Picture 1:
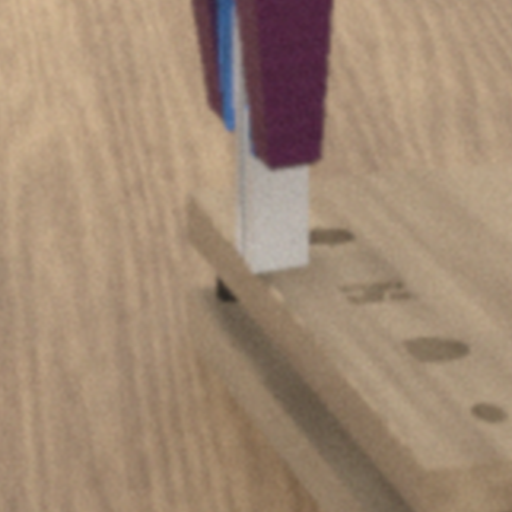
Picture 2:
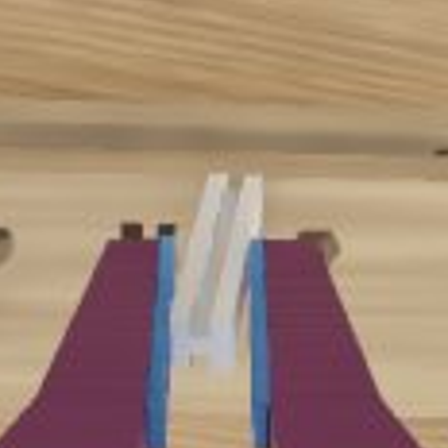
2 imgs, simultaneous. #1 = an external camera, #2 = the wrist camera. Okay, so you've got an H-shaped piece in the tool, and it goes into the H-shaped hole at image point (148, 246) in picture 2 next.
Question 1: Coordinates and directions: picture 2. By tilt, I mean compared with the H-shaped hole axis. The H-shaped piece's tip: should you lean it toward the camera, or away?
toward
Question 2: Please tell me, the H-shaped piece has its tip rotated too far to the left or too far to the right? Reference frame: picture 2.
Too far to the right.
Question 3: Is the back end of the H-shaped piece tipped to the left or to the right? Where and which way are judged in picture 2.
left
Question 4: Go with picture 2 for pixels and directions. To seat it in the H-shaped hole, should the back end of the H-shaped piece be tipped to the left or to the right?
right
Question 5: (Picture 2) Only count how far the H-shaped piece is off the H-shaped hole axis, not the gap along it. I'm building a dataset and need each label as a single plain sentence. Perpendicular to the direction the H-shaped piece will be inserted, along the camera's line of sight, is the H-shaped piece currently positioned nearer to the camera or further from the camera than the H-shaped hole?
It is positioned nearer to the camera.
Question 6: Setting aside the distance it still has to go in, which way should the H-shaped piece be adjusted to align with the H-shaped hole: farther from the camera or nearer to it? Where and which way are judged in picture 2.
Farther
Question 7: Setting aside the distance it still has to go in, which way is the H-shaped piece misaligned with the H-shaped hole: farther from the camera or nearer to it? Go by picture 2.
Nearer
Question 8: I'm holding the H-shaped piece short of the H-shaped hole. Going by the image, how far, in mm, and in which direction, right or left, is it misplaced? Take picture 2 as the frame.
13 mm, right
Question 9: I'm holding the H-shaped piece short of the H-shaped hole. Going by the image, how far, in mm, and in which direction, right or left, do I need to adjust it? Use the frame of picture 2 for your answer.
13 mm, left
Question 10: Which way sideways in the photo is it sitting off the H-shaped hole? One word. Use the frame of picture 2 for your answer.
right
